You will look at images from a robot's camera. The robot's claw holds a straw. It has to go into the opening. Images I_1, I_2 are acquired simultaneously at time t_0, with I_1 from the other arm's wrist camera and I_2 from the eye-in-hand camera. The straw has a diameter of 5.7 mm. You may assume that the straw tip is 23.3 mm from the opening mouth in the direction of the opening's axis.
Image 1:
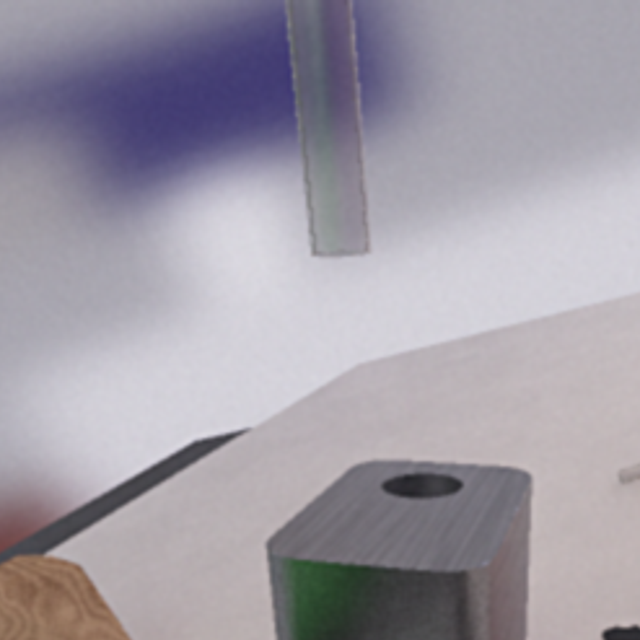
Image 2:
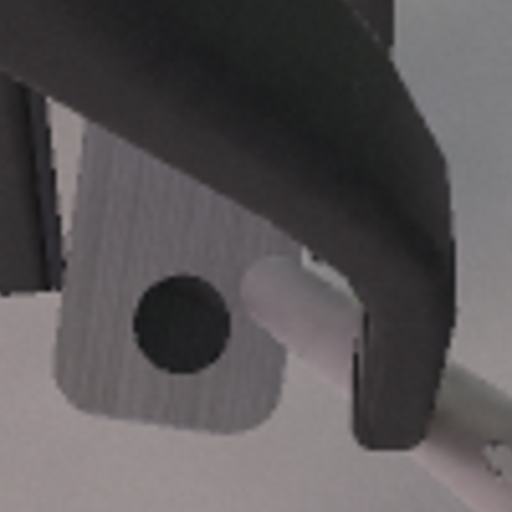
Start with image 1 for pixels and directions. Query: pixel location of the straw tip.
[341, 253]
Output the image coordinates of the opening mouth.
[422, 485]
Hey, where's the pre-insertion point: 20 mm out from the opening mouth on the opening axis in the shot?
[418, 288]
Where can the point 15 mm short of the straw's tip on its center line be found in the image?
[325, 74]
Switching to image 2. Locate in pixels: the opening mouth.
[182, 324]
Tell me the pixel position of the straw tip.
[275, 290]
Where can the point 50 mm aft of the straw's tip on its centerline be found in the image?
[373, 363]
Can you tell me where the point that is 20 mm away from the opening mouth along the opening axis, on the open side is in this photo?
[189, 313]
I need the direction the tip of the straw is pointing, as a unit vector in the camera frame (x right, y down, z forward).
[-0.10, -0.32, 0.94]
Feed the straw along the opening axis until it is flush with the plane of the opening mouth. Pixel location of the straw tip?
[259, 305]
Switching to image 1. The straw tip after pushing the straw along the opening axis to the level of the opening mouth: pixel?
[355, 489]
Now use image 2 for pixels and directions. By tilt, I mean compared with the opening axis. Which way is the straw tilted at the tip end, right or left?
Left
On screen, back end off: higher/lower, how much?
Lower, 9°
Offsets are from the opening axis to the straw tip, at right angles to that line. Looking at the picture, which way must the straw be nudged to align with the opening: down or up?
Down
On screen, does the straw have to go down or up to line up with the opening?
Down
